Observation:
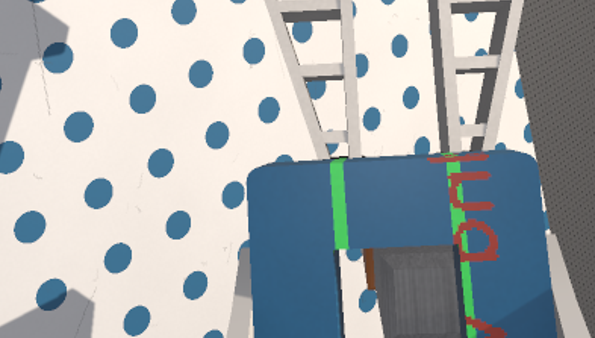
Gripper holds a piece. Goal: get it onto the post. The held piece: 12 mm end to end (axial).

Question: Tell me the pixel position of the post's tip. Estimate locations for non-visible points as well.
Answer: (427, 300)

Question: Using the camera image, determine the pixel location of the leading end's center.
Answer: (398, 293)

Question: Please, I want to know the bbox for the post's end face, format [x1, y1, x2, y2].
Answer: [393, 267, 460, 334]

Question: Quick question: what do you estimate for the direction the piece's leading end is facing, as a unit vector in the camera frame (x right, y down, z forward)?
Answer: [0.12, 0.17, 0.98]

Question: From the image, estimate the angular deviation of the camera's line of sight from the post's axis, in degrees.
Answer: 16

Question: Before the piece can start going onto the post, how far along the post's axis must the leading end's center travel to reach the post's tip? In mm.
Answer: 4.5 mm

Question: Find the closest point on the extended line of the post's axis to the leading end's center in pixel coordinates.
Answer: (430, 310)

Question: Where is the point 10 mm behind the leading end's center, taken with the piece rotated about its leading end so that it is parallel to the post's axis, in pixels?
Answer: (405, 315)

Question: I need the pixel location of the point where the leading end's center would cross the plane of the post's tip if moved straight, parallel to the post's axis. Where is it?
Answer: (396, 284)

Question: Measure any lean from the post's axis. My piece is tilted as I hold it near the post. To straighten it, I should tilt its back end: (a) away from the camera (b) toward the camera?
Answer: a

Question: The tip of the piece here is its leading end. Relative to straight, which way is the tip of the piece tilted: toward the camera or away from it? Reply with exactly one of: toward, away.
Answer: away

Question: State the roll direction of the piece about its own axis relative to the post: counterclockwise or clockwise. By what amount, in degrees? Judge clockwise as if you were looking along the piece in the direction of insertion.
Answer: 1° counterclockwise

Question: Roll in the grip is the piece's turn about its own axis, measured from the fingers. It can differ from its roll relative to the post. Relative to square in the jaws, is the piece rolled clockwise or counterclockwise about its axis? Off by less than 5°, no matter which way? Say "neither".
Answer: neither

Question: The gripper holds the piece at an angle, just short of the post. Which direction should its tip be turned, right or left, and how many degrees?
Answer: Left, 2 degrees

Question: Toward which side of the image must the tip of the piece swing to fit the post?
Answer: Left

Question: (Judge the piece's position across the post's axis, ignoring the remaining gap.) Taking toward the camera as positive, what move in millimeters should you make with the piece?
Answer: -3.4 mm

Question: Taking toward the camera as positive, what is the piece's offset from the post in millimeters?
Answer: 3.4 mm

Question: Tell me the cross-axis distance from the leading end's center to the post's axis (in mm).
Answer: 4.7
